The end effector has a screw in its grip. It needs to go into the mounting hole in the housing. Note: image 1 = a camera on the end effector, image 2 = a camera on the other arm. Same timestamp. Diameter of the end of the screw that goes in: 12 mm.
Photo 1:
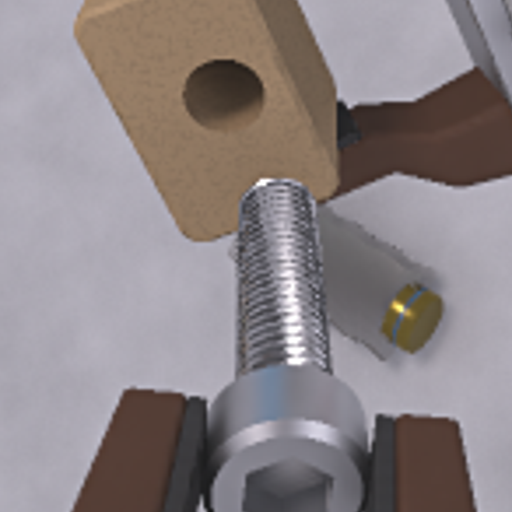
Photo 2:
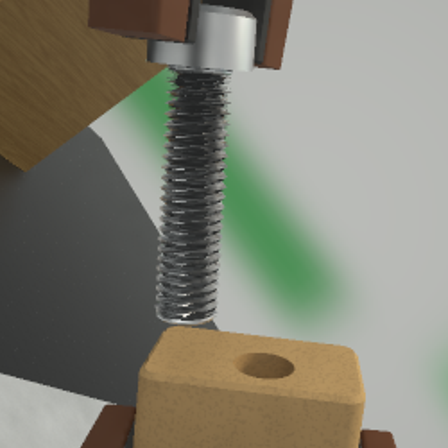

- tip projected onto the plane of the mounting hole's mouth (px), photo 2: (181, 359)
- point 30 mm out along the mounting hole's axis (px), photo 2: (281, 217)
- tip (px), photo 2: (186, 314)
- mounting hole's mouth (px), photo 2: (264, 365)
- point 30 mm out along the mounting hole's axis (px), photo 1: (207, 201)

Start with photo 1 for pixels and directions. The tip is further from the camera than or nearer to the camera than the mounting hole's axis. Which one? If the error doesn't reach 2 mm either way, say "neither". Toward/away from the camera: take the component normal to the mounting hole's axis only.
further
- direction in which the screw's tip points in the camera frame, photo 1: [-0.09, -0.42, 0.90]
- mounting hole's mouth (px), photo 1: (224, 96)
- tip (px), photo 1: (277, 209)

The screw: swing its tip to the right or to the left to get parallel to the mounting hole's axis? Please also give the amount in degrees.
3 degrees right

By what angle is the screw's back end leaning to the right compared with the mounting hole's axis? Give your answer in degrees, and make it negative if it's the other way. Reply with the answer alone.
3
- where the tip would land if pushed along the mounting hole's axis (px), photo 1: (279, 177)

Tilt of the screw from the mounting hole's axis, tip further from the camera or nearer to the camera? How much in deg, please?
0 degrees
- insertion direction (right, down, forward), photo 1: [-0.04, -0.41, 0.91]
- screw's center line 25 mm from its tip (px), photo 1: (281, 313)
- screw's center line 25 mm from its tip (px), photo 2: (193, 186)

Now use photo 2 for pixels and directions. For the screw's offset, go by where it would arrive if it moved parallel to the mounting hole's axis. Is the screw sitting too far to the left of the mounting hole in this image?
Yes

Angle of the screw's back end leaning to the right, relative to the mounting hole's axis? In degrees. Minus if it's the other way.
-2
